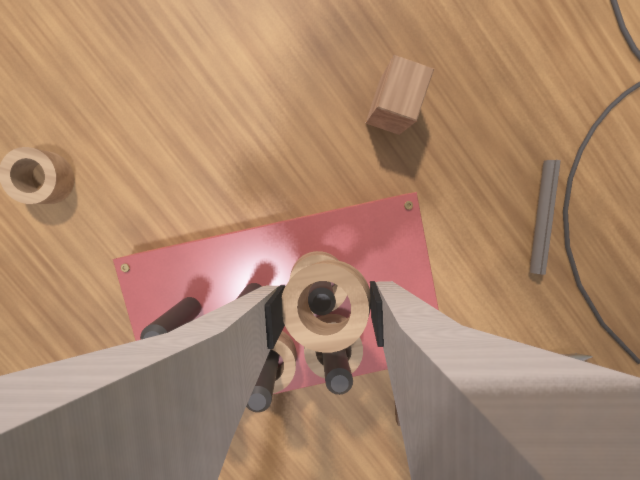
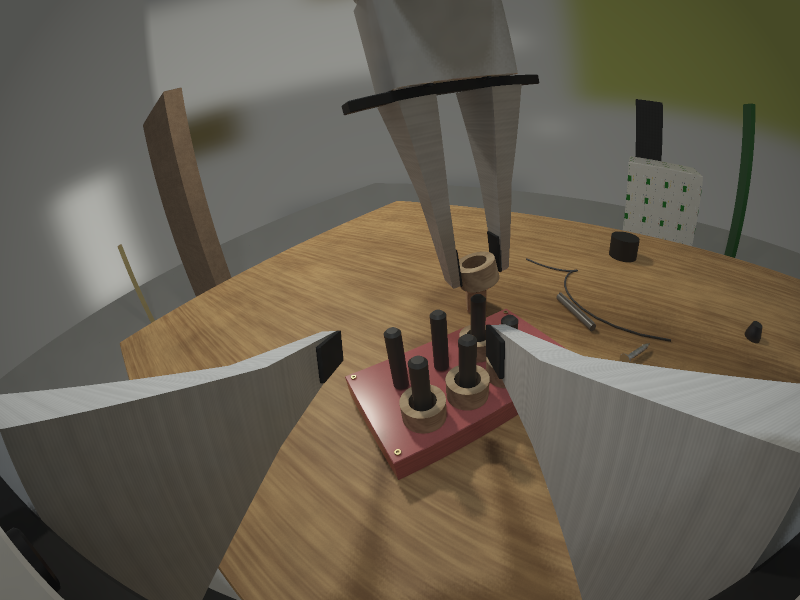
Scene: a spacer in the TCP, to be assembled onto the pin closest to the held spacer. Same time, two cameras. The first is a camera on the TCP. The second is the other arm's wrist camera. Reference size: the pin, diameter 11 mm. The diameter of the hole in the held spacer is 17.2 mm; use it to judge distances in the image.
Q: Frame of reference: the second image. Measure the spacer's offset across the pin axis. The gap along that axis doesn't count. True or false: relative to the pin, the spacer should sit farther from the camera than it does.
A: False
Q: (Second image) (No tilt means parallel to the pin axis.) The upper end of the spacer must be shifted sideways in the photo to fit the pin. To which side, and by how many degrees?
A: Right, 13°
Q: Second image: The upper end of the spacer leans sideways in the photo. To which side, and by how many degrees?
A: Left, 13°
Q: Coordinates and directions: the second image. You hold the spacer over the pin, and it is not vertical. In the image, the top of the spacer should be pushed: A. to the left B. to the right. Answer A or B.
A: B
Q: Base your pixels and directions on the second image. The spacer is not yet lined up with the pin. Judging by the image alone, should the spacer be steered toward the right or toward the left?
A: Toward the left
